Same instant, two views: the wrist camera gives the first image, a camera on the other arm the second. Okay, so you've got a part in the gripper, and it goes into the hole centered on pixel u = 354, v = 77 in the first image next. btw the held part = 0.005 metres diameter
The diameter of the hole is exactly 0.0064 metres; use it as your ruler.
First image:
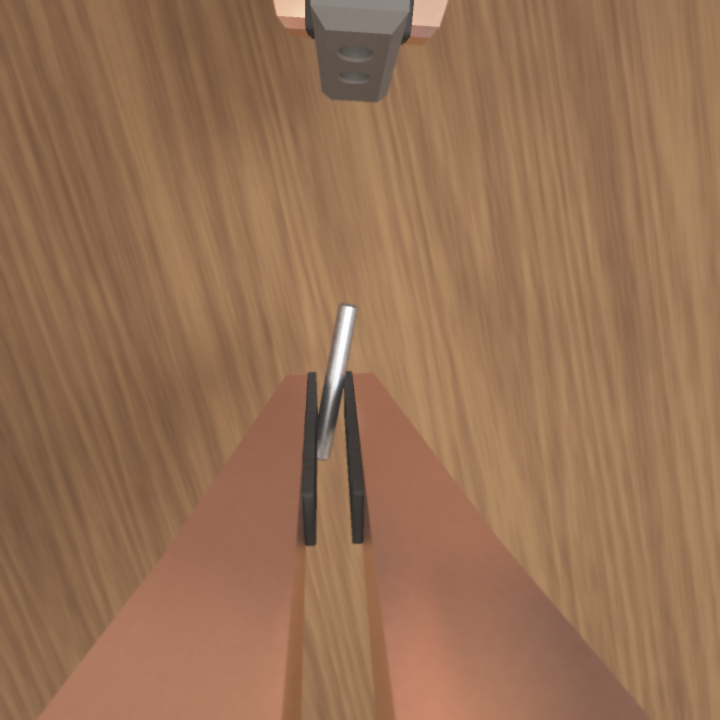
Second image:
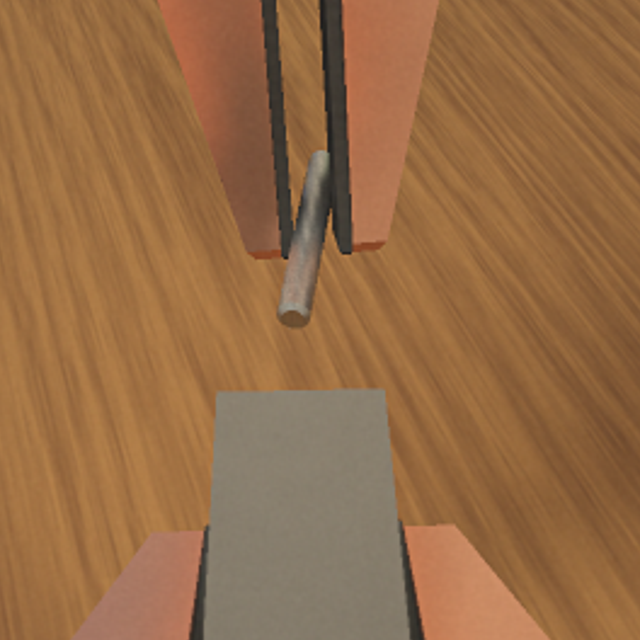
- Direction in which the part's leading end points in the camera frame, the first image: [0.19, -0.97, -0.12]
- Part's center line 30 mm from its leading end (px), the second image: (316, 195)
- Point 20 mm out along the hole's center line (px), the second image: (304, 425)
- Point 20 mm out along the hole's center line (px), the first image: (349, 177)

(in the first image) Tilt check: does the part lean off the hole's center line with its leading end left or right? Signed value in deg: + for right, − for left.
8

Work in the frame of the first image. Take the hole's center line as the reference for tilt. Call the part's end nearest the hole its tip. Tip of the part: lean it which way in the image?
Left

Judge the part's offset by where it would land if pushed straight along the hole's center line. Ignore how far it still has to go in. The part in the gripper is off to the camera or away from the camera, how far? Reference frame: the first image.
Away from the camera, 4.3 mm.

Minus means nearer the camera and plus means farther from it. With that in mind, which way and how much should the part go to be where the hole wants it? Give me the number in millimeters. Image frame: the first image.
-4.3 mm
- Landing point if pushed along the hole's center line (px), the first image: (359, 85)
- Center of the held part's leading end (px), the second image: (292, 319)
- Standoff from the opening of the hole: 48.3 mm
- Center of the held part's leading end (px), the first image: (348, 303)
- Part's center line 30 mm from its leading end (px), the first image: (326, 422)

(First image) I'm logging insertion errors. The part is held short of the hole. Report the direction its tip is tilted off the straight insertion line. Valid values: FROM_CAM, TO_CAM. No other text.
FROM_CAM
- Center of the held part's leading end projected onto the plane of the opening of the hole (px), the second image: (297, 567)

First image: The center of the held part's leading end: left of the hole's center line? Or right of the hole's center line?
Right

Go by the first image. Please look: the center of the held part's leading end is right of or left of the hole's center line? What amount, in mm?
Right, 1.2 mm
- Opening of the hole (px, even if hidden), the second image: (307, 541)
